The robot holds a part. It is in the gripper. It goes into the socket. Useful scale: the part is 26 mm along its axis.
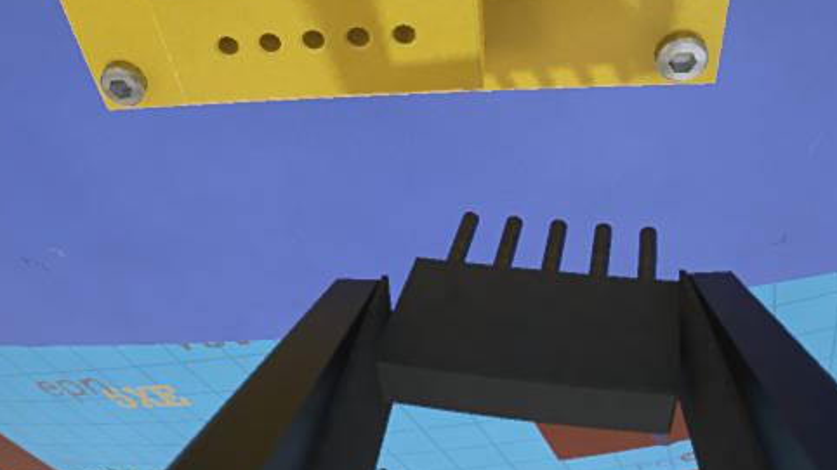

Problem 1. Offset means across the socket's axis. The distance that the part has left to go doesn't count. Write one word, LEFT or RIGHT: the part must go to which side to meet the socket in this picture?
LEFT
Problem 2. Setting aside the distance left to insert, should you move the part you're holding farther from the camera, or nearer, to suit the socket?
Nearer
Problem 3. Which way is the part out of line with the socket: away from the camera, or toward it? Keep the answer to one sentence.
It is out of line away from the camera.
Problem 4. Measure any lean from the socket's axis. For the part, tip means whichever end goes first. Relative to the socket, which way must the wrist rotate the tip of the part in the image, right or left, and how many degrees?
Left, 12 degrees
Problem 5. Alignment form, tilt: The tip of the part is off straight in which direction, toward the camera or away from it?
The tip is off straight by 12° away from the camera.
